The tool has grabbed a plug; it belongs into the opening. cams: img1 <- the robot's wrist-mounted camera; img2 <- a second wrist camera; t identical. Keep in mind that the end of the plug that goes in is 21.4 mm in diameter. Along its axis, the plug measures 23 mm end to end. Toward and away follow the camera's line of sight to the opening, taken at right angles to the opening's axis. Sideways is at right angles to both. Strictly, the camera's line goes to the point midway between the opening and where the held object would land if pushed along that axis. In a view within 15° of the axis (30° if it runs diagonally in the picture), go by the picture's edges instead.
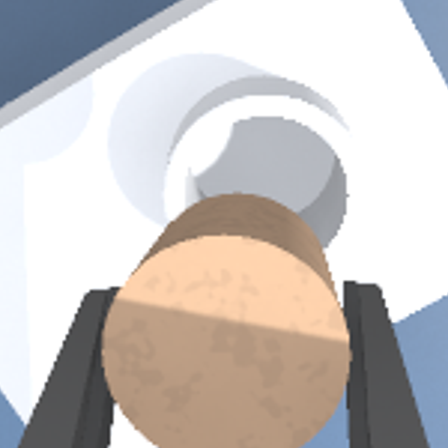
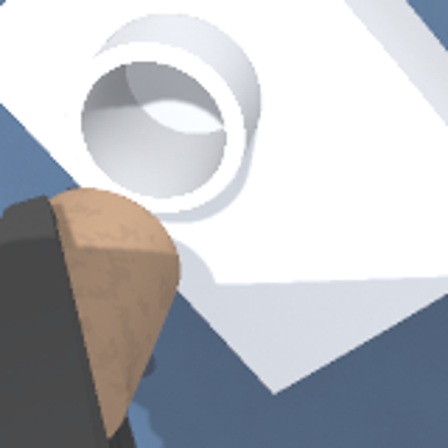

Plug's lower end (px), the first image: (238, 282)
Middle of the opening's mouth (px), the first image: (265, 196)
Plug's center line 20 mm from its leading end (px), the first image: (227, 343)
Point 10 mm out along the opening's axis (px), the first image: (267, 219)
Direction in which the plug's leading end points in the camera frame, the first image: [0.00, -0.27, 0.96]
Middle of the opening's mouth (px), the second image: (152, 131)
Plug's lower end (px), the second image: (104, 256)
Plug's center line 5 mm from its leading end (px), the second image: (89, 279)
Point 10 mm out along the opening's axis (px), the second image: (133, 161)
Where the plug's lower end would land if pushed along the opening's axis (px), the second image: (164, 153)
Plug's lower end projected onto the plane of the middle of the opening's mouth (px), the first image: (238, 203)
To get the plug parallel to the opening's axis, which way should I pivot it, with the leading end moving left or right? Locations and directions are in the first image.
Left
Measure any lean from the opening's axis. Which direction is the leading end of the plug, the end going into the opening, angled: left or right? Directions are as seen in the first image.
right
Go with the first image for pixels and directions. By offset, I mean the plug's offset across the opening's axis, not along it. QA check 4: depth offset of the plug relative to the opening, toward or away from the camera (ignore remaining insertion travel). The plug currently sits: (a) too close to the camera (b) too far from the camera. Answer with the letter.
b
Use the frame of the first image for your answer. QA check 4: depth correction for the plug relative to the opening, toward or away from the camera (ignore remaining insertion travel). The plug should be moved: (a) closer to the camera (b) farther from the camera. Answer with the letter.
a
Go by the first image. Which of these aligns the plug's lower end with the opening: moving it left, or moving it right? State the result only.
Right
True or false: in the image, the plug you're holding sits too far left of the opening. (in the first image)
True
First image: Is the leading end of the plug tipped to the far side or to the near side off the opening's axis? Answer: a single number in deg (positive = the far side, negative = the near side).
4
